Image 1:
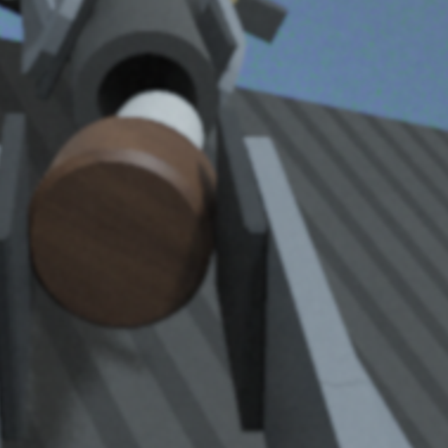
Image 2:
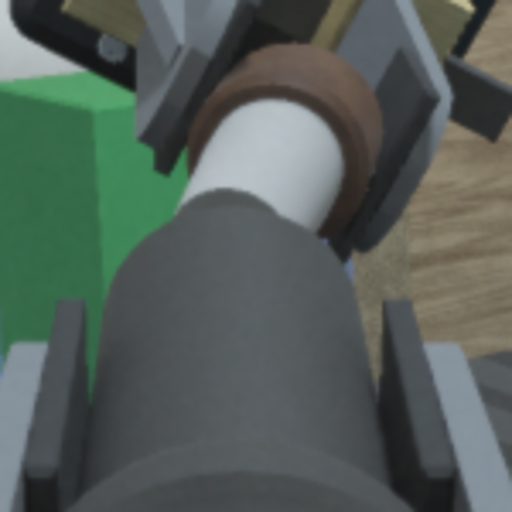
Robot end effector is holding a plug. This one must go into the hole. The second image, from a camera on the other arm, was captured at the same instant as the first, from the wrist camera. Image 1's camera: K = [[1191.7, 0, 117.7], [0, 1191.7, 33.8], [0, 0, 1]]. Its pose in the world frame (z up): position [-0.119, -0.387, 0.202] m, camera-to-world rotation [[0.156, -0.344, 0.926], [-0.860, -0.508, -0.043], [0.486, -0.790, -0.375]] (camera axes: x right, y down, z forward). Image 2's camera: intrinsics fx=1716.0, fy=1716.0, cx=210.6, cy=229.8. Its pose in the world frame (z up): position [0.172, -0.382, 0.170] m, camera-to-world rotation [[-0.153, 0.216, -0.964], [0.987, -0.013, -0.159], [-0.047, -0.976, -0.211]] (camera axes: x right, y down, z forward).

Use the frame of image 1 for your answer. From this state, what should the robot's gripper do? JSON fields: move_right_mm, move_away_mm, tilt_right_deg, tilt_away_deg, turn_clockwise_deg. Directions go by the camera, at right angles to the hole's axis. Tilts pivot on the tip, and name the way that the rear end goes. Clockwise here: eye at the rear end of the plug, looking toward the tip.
{"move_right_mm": -0.4, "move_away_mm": 0.5, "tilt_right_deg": 10, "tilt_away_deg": 7, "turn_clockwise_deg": 0}
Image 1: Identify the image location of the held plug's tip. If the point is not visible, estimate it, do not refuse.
(158, 135)
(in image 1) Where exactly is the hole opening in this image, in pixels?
(146, 101)
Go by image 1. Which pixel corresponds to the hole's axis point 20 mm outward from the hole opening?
(158, 153)
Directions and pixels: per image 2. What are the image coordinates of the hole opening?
(231, 326)
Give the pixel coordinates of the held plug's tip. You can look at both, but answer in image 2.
(229, 248)
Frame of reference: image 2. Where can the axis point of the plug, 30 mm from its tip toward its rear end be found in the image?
(284, 148)
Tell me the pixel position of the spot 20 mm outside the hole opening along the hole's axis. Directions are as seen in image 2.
(228, 236)
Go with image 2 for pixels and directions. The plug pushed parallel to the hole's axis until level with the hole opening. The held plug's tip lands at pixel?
(230, 319)
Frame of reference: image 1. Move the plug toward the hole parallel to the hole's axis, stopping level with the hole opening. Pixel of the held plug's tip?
(149, 97)
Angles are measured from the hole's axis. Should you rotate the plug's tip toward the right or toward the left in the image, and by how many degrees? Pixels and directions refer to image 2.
Toward the right, 12°
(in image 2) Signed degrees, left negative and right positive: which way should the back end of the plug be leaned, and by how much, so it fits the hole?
-12°
